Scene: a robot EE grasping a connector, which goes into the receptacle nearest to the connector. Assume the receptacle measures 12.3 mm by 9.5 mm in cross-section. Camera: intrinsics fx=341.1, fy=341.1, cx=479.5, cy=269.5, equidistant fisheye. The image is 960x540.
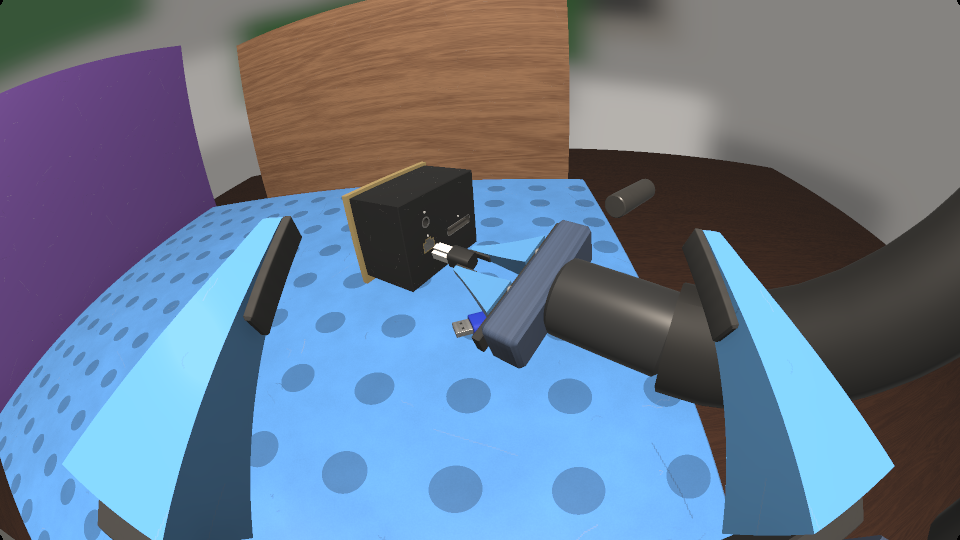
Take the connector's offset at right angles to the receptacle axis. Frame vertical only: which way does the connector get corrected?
Toward the top
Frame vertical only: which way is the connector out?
Toward the bottom
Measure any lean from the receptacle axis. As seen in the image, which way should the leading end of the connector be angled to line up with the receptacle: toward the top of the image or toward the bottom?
bottom
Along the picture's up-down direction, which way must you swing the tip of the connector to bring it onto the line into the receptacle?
Downward
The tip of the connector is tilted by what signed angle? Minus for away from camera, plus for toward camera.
+4°
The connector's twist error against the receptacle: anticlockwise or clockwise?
The twist error is anticlockwise.
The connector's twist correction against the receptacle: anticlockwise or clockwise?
The twist correction is clockwise.
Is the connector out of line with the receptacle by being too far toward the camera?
Yes
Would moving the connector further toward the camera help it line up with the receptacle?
No
